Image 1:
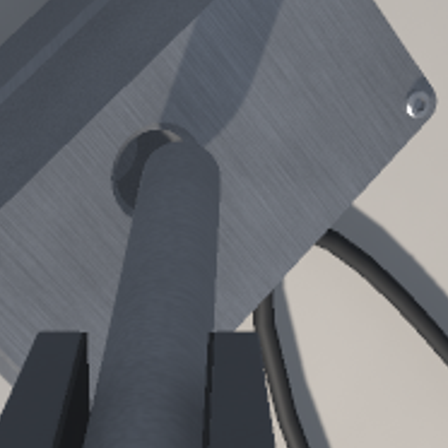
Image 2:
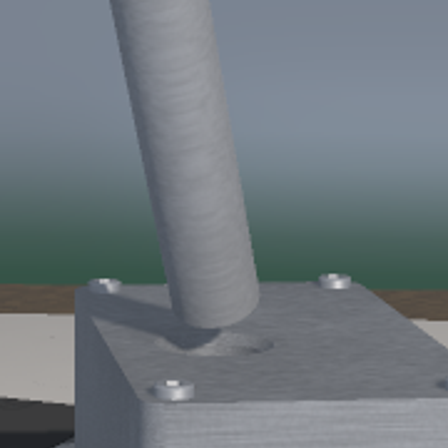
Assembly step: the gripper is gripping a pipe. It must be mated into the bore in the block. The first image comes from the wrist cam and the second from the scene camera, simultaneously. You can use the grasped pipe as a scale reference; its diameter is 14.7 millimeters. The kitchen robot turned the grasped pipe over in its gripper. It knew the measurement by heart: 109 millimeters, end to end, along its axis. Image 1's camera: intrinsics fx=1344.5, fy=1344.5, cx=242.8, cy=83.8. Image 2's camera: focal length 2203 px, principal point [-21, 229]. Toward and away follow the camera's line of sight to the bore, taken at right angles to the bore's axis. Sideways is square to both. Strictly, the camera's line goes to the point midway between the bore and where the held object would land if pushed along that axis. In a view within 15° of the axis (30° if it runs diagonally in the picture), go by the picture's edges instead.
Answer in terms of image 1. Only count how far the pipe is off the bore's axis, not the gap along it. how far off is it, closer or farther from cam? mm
farther, 0.8 mm

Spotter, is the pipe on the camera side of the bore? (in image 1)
No
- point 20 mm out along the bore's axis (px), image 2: [215, 224]
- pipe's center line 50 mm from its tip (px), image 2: [168, 50]
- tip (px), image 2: [215, 299]
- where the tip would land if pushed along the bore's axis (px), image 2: [215, 342]
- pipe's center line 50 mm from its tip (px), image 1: [166, 290]

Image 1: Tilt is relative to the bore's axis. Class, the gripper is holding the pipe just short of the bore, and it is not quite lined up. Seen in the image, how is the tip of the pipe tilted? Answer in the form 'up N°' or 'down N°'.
up 19.2°

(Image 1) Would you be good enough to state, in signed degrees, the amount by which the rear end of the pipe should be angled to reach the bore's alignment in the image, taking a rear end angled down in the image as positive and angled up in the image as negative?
-19.2°

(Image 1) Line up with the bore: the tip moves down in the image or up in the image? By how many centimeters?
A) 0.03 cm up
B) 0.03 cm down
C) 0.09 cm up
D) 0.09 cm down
D

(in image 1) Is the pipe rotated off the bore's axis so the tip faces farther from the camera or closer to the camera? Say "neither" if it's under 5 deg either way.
farther

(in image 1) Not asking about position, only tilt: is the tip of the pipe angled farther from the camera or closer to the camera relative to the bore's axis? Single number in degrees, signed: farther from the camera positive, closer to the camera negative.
24.5
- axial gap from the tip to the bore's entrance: 0.73 cm
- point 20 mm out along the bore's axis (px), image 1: [208, 195]
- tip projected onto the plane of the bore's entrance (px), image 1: [163, 170]
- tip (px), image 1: [181, 178]
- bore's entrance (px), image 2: [214, 343]
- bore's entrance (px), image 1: [158, 173]

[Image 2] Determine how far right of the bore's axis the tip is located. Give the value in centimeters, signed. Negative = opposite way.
0.02

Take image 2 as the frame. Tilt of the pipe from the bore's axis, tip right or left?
right

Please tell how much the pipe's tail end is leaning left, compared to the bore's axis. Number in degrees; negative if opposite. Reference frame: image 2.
8.5
